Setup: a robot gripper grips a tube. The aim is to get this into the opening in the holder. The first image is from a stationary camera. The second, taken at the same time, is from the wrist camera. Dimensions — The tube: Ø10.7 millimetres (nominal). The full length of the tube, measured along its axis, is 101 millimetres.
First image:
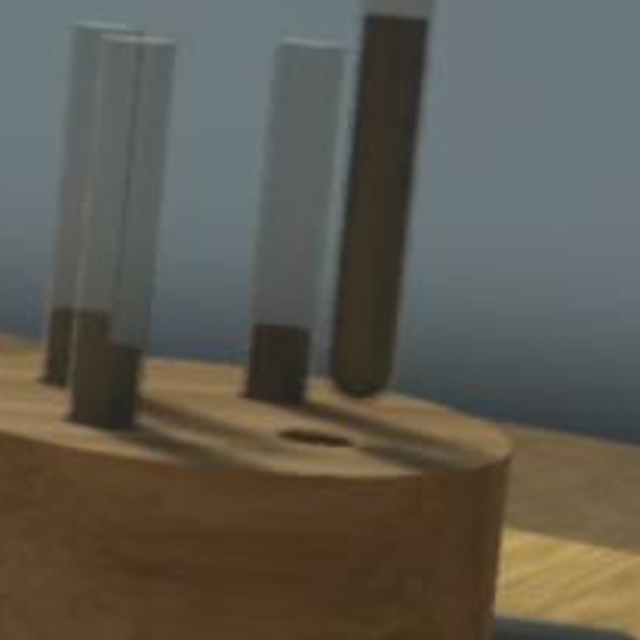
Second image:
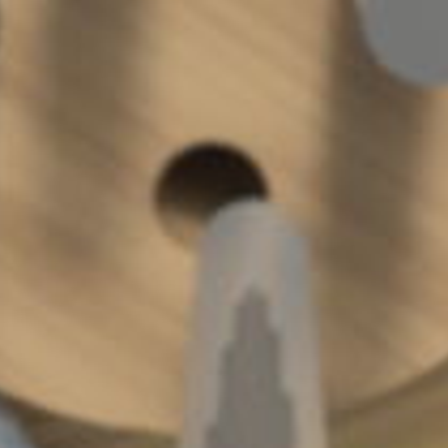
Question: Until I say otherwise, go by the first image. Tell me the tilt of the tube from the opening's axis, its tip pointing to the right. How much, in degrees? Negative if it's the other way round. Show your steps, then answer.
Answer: Tip at x=356, y=403
50 mm back along its center line: x=392, y=59
If it were straight, that would be at x=393, y=59
The difference has a component of 0.7 px to the left
At about 7.15 px/mm, that's 0.7 / 7.15 = 0.1 mm
Its tail end leans asin(0.1 / 50) = 0° that way
Answer: 0

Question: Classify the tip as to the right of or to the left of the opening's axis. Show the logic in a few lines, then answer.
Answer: Tip at x=356, y=403, opening at x=317, y=437
Gap along the axis ≈ 5.5 mm
Pushed straight in, it lands at x=352, y=440
Its miss has a component of 35.5 px to the right
Scale that way ≈ 7.04 px/mm
Offset = 35.5 / 7.04 = 5.0 mm
Answer: right
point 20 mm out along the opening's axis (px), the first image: x=331, y=301
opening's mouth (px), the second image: x=211, y=201
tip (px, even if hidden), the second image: x=253, y=245
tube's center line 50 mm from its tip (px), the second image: x=252, y=400
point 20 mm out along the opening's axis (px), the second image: x=208, y=250
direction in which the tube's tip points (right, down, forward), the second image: [0.00, -0.37, 0.93]
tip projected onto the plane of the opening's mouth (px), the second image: x=253, y=232
